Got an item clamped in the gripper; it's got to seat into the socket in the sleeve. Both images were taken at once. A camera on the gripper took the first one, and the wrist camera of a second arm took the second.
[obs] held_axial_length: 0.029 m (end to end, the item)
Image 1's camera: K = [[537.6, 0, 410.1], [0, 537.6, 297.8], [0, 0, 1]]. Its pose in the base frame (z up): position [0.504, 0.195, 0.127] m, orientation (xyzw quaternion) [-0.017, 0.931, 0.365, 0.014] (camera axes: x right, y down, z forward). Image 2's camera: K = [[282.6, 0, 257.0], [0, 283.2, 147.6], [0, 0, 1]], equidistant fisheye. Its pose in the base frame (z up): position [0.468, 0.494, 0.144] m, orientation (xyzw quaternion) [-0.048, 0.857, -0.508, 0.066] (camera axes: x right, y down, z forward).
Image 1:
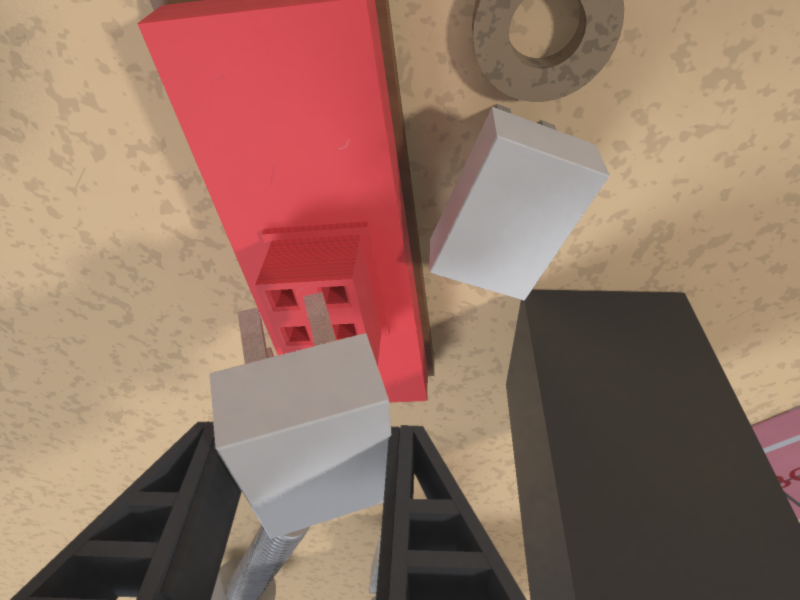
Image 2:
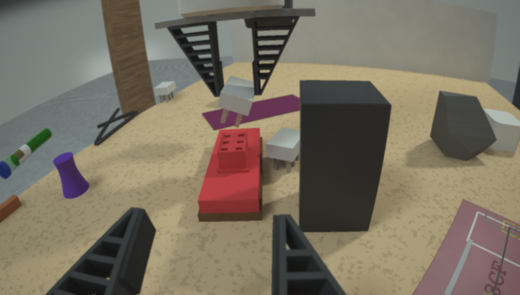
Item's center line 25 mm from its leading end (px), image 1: [317, 456]
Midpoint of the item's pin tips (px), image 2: [232, 117]
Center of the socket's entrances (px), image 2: [232, 141]
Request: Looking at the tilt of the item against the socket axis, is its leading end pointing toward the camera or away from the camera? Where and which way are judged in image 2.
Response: Away
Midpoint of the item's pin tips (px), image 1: [293, 346]
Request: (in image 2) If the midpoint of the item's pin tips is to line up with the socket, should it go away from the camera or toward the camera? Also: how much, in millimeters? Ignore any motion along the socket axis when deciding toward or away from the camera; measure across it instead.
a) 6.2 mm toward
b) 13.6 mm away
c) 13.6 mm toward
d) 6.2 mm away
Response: c
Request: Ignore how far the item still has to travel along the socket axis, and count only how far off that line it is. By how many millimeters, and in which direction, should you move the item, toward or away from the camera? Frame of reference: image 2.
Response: 13.6 mm toward the camera
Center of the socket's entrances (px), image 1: [320, 335]
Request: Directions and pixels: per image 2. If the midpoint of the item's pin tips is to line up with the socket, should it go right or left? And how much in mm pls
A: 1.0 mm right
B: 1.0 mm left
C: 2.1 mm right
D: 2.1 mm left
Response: D
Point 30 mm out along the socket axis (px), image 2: [229, 107]
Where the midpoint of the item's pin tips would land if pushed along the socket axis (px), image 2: [234, 134]
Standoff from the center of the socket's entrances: 16.2 mm
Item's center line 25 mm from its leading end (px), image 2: [239, 91]
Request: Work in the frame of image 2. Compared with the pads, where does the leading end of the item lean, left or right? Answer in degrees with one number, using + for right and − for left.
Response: -20
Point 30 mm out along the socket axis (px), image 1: [296, 443]
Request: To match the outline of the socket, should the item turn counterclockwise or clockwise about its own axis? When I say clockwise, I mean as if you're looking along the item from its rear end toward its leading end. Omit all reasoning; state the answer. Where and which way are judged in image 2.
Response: Counterclockwise
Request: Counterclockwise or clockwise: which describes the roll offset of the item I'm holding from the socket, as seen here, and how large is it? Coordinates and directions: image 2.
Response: Clockwise, 5°.
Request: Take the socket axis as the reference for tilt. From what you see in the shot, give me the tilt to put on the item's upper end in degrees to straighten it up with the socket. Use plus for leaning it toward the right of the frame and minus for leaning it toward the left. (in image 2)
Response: -18°
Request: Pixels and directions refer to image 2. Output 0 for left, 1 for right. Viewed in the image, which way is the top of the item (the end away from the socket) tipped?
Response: 1
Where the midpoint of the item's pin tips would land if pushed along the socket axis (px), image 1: [307, 293]
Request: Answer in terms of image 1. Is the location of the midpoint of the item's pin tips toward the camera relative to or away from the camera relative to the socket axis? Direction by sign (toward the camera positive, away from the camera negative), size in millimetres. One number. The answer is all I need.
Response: 12.7
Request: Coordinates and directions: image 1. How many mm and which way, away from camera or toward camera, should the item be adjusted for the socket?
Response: 12.7 mm away from the camera.
